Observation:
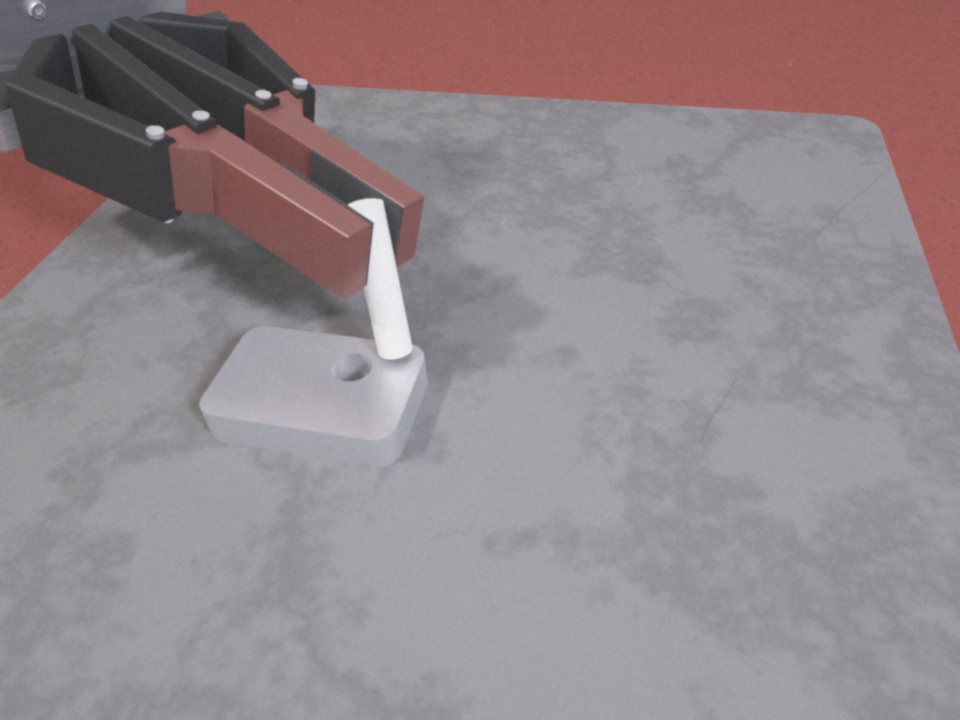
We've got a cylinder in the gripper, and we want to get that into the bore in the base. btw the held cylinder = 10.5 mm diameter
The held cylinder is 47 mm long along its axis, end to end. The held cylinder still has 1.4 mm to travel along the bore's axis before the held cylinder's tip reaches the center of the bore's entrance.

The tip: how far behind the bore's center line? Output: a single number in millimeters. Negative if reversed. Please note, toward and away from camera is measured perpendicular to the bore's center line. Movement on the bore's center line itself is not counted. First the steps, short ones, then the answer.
Tip at [395, 350], bore at [352, 367]
Gap along the axis ≈ 1.4 mm
Pushed straight in, it lands at [396, 353]
Its miss has a component of 5.3 px away from the viewer
Scale that way ≈ 2.2 px/mm
Offset = 5.3 / 2.2 = 2.4 mm
Answer: +2.4
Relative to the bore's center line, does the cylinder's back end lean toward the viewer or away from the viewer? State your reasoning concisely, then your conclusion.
If it were straight, the cylinder would be seen about 48° from end-on
It's seen about 62° from end-on
Its back end leans 62 - 48 = 14° away from the viewer, so its tip points toward the viewer
Answer: Away
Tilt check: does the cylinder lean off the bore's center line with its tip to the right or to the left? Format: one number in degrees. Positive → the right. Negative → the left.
+2
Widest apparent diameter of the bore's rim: 41 px
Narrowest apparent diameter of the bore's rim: 27 px
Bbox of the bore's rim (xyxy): [332, 353, 372, 381]
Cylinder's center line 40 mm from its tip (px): [369, 228]
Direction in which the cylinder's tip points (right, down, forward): [0.13, 0.86, 0.50]
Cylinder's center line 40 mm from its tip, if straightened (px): [378, 243]
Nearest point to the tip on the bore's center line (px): [351, 363]
